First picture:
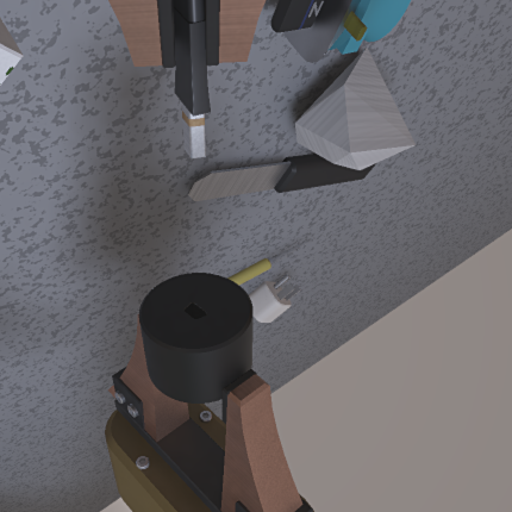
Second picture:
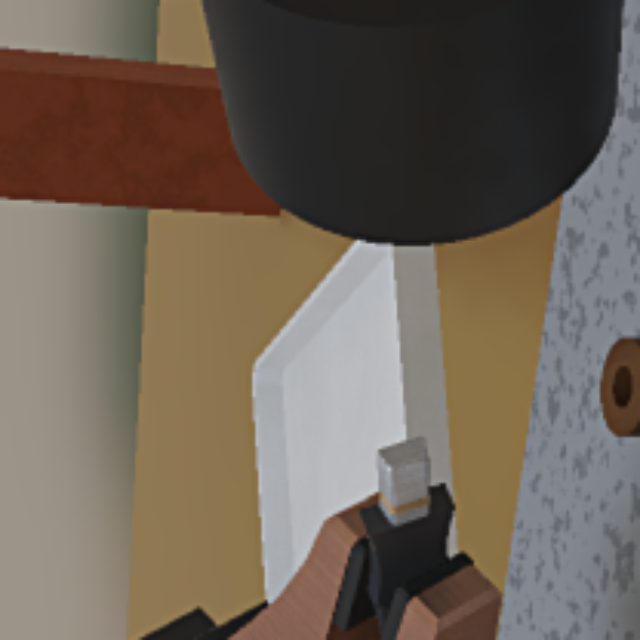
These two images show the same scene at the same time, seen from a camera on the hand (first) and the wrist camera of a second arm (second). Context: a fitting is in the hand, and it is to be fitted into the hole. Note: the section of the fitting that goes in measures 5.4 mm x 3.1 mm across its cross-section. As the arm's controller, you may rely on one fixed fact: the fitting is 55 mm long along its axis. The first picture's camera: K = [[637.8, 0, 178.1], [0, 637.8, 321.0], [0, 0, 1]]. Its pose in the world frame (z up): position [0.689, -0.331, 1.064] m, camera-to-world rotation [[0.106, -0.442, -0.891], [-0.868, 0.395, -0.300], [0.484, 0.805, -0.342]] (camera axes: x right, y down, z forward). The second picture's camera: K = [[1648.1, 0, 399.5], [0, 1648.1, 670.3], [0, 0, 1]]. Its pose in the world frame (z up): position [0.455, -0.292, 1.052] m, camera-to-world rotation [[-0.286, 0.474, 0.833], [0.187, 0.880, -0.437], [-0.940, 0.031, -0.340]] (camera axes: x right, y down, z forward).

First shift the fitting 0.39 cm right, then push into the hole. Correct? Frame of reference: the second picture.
No. Swing the fitting's tail end 2° right, pivoting on its tip. Roll it 18° counterclockwise, as seen from its tail end. Then make that move, and slide it straight in.
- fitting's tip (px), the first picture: [194, 152]
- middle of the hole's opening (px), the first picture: [194, 311]
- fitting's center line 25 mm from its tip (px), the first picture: [189, 29]
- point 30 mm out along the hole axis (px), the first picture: [187, 218]
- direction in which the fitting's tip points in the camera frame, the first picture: [0.05, 0.68, 0.73]
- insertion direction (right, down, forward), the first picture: [0.07, 0.70, 0.71]
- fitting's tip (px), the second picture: [404, 453]
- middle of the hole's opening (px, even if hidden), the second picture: [413, 107]
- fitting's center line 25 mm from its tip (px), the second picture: [410, 571]
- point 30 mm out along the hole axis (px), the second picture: [432, 342]
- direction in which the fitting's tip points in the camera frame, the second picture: [-0.03, -0.44, -0.90]
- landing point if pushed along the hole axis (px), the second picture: [363, 109]
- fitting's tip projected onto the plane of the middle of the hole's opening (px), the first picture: [204, 318]

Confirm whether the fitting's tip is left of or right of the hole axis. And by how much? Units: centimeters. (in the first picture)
right, 0.25 cm
